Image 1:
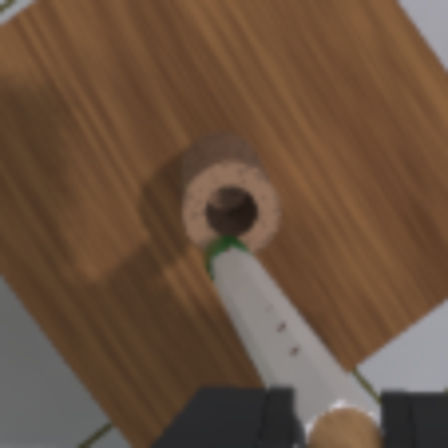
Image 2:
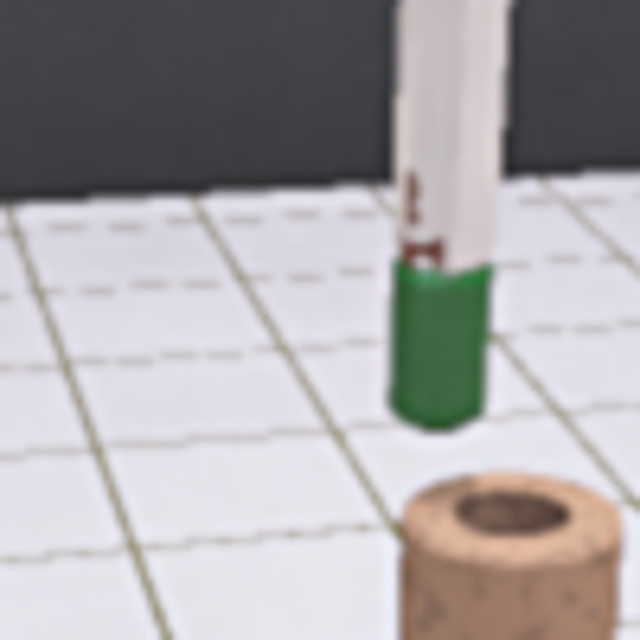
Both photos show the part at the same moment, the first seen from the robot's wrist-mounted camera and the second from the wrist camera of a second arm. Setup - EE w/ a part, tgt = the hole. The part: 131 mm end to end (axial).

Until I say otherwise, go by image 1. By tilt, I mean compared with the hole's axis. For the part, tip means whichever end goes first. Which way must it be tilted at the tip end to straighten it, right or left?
right

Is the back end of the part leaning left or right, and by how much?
Right, 3°

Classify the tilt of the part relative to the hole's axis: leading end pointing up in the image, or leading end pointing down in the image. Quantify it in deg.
2 deg down

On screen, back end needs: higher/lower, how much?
Lower, 2°

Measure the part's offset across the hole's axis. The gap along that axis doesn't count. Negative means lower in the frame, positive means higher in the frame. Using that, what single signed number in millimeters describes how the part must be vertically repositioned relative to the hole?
+7 mm
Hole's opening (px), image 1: (231, 211)
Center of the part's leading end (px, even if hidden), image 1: (226, 258)
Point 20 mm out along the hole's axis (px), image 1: (236, 231)
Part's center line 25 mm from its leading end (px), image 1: (241, 282)
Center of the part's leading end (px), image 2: (435, 418)
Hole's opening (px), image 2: (512, 513)
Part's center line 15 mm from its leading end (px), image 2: (444, 227)
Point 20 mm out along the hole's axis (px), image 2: (522, 250)
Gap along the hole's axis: 6 mm
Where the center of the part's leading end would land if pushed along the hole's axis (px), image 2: (434, 490)
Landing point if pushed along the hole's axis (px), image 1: (225, 251)
